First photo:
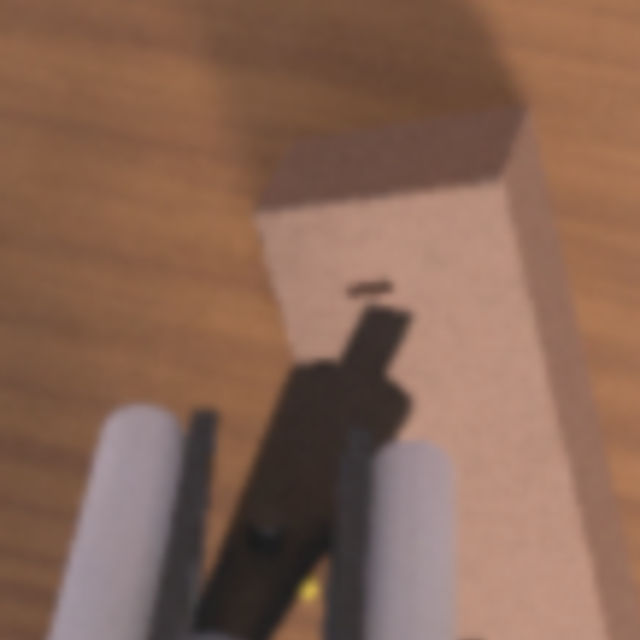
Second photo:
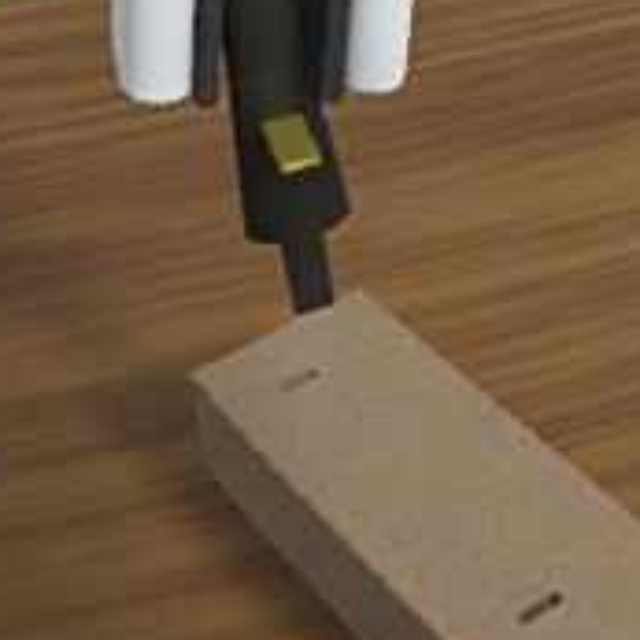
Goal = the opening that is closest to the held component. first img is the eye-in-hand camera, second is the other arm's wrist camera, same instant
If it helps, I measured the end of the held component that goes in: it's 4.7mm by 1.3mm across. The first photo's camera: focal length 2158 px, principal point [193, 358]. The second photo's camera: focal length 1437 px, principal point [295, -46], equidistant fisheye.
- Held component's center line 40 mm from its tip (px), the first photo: [252, 589]
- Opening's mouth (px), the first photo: [368, 289]
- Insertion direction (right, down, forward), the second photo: [0.11, 0.89, 0.44]
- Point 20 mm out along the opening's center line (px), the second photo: [277, 243]
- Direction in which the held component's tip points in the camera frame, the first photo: [0.33, -0.54, 0.77]

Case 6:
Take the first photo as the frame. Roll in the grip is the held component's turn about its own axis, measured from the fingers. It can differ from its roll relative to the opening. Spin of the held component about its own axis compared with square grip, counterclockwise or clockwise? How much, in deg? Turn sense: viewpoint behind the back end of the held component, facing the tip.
Hard to tell from this view: probably between 8° clockwise and 22° counterclockwise. I'd look again from closer, or from another side.
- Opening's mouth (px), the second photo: [298, 380]
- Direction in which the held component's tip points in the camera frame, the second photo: [0.15, 0.85, 0.51]
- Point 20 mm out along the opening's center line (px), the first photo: [319, 397]
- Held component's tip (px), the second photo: [314, 306]
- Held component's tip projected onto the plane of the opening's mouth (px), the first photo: [407, 271]
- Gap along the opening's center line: 8.0 mm

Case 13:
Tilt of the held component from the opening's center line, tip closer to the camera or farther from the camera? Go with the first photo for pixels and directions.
Closer

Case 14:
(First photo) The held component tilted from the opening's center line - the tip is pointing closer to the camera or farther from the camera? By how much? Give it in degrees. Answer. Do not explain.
Closer, 5°

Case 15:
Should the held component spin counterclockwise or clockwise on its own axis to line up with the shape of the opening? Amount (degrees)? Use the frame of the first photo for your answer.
Hard to tell from this view: somewhere between 10° counterclockwise and 41° counterclockwise. A closer look or another angle would help.

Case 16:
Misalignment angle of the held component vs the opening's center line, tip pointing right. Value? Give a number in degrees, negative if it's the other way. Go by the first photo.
2
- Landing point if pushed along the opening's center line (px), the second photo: [322, 358]
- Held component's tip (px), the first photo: [389, 311]

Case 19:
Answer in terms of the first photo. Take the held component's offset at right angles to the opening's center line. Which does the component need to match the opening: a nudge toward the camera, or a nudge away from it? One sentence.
It needs a nudge away from the camera.

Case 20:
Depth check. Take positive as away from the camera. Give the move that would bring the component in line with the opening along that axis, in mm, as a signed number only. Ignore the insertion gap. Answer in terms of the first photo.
+3.5
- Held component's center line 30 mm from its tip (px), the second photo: [273, 93]

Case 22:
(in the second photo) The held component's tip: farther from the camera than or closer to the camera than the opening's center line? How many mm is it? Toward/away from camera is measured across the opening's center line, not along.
Farther, 3.2 mm

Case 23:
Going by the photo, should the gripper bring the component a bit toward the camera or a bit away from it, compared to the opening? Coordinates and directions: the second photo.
A bit toward the camera, 3.2 mm.
